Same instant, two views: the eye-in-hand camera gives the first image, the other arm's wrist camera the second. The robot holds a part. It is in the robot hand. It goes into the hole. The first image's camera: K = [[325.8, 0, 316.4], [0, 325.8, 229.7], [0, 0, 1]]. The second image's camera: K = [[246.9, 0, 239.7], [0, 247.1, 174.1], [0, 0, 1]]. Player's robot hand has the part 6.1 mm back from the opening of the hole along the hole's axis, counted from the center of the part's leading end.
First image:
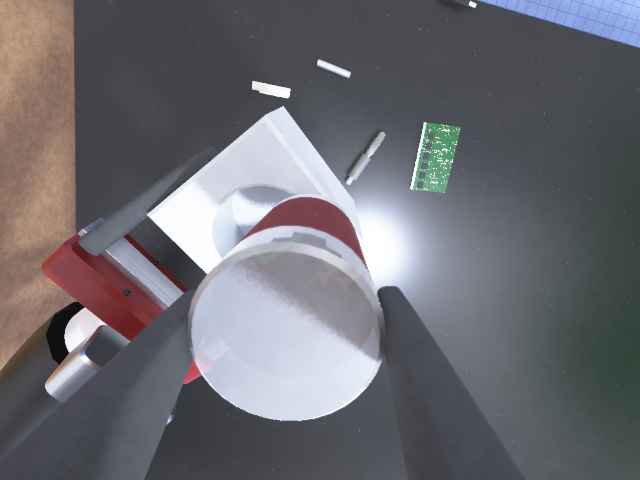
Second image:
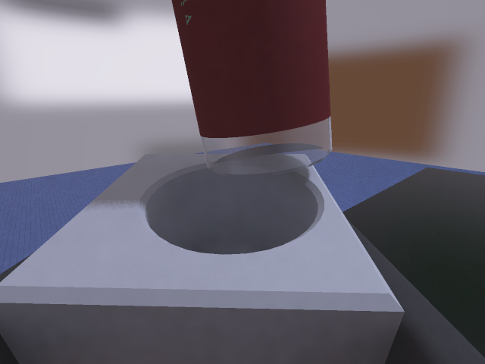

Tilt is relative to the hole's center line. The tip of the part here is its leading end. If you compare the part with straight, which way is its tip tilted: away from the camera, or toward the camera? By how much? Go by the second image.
Toward the camera, 6 degrees
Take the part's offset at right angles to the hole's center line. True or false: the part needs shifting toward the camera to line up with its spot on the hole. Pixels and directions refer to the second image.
True
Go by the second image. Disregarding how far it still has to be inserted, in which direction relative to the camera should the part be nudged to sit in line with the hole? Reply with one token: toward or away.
toward
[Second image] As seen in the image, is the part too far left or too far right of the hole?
Too far right
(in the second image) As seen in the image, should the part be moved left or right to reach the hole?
Left
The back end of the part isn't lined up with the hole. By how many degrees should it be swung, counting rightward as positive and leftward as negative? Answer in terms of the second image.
+9°
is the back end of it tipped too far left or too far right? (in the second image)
left
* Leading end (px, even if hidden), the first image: x=308, y=240
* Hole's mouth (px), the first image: x=264, y=238
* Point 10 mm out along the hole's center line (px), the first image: x=261, y=245
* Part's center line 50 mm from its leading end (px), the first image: x=301, y=270
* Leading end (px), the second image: x=267, y=157
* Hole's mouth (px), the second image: x=232, y=192
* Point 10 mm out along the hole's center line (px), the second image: x=231, y=168
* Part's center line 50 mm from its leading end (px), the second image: x=251, y=37
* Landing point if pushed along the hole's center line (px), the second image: x=267, y=169
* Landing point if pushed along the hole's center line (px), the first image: x=308, y=236
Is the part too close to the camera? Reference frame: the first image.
Yes.
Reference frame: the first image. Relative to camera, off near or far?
Near
